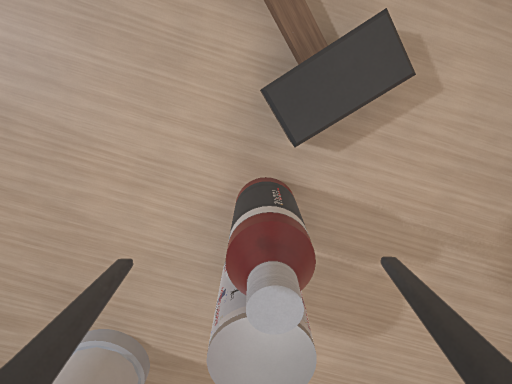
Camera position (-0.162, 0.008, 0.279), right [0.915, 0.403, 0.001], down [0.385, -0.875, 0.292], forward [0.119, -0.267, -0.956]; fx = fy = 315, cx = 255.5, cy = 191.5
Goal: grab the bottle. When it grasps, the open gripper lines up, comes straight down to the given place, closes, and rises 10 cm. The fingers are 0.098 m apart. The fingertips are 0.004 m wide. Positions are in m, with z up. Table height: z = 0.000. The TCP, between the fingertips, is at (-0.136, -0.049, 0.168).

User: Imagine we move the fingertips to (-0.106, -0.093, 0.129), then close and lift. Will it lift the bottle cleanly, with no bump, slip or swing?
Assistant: No.
